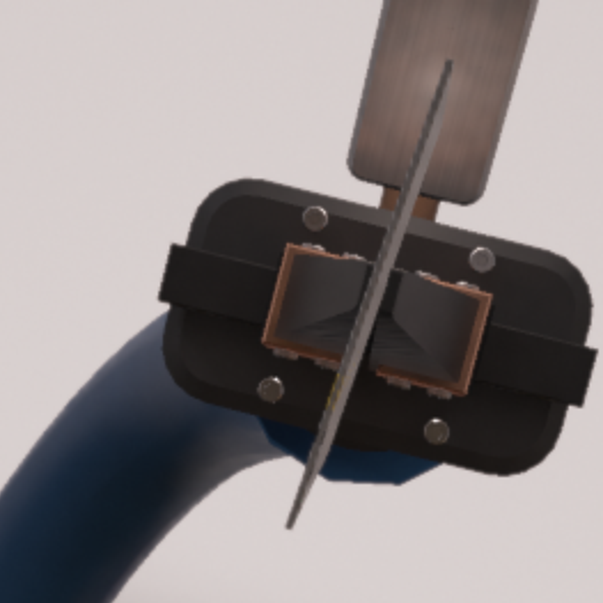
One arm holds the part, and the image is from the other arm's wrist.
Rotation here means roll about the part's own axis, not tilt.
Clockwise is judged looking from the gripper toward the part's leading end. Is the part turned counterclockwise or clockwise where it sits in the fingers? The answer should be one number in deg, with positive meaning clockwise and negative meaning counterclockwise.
-5
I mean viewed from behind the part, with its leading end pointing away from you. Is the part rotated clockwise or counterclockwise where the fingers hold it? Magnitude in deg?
Counterclockwise, 5°
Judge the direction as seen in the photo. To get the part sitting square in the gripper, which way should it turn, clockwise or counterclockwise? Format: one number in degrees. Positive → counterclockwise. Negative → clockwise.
5
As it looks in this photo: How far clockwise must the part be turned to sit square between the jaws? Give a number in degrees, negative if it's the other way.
-5
